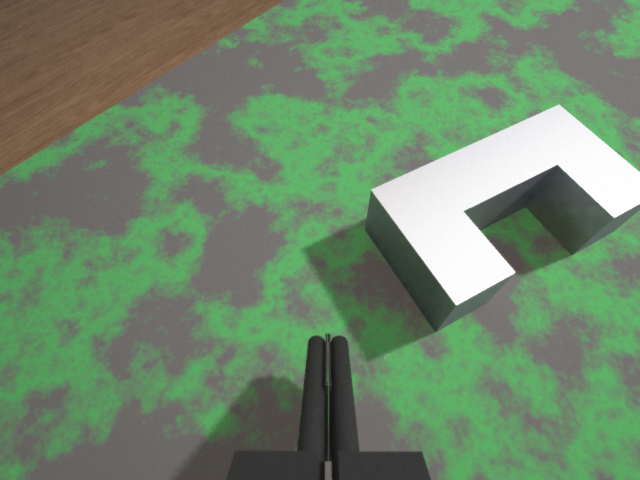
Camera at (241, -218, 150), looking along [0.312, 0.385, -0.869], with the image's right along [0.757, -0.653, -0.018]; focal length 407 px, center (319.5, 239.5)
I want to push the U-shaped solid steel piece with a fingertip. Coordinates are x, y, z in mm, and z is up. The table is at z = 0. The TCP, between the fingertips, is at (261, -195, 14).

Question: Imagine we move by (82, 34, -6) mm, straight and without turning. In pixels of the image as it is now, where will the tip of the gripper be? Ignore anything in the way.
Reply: (418, 182)

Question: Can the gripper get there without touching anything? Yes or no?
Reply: No
